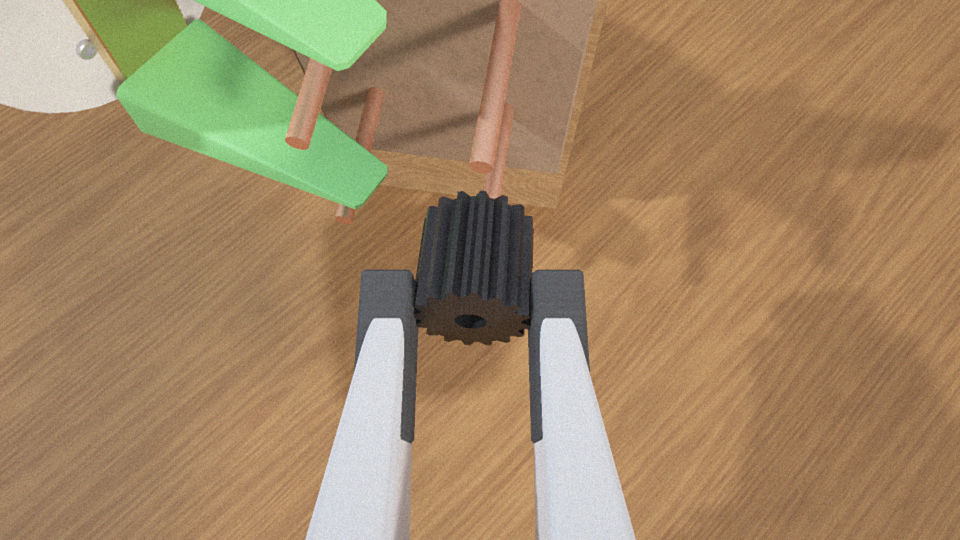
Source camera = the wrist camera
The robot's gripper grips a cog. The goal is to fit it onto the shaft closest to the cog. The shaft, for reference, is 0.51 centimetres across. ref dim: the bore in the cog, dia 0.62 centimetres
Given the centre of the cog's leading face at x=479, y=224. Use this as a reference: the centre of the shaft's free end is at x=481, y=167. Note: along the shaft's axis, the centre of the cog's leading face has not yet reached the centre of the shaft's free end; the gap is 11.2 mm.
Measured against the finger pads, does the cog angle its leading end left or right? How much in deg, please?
4° right
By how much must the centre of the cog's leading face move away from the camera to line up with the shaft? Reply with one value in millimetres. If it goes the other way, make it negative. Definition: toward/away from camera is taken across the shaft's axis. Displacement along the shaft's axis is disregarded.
-4
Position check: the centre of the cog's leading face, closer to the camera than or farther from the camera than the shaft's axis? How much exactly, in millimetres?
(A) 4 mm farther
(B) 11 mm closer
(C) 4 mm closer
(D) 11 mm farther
A
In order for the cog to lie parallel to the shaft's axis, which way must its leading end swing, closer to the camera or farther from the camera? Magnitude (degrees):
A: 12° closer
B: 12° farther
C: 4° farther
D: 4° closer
A
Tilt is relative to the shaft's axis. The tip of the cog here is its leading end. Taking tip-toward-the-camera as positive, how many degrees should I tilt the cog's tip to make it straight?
12 degrees
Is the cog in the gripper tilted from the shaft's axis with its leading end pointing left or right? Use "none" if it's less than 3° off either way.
left
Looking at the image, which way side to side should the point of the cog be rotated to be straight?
Right
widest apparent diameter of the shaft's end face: 24 px
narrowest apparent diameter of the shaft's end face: 12 px
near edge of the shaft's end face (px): x=481, y=161
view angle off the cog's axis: 55°
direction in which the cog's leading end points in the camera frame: [0.07, -0.86, 0.51]
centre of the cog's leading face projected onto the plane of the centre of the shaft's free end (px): x=487, y=177
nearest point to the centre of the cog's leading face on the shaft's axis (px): x=472, y=216
